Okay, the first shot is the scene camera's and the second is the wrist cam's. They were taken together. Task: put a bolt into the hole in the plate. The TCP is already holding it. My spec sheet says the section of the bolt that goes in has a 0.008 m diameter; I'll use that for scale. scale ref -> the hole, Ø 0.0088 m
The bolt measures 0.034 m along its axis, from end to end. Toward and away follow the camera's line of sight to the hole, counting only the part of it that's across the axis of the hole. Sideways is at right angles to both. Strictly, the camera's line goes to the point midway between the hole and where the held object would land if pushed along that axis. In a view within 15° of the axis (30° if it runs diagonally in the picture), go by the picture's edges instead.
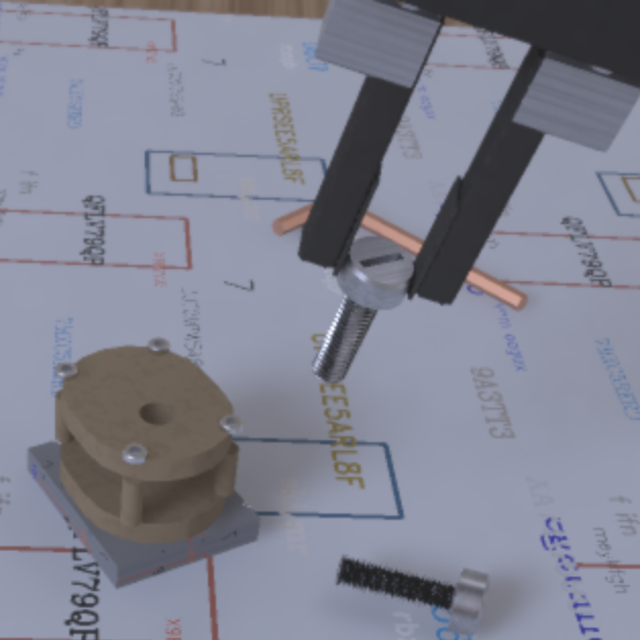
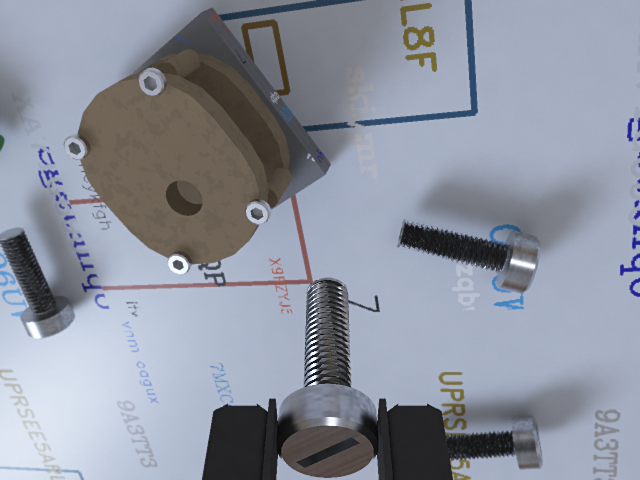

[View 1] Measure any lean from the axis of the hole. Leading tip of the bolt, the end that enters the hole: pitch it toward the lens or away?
Toward the lens
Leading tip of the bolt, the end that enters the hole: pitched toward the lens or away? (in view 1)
Away
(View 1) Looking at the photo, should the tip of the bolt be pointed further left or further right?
It should be pointed further right.
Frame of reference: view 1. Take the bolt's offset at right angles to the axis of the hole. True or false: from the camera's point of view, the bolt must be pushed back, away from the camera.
True
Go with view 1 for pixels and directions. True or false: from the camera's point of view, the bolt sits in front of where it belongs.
True
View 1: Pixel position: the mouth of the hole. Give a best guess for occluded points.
[157, 413]
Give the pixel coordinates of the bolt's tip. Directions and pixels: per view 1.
[328, 371]
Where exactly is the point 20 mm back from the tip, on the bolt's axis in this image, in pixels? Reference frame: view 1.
[358, 308]
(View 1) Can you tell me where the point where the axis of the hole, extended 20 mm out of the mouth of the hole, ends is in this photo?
[162, 343]
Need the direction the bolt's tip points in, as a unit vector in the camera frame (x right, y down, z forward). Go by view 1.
[-0.24, 0.60, 0.77]
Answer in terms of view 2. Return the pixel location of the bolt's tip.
[327, 291]
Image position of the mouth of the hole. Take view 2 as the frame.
[184, 198]
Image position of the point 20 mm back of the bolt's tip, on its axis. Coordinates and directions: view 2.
[327, 376]
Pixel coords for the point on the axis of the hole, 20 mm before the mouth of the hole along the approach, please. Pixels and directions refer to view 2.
[144, 240]
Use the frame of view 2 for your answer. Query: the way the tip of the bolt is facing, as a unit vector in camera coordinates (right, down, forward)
[0.00, -0.63, 0.78]
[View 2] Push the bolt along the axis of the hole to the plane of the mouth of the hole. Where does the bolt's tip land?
[347, 236]
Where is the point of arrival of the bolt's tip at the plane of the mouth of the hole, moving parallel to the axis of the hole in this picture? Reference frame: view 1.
[315, 450]
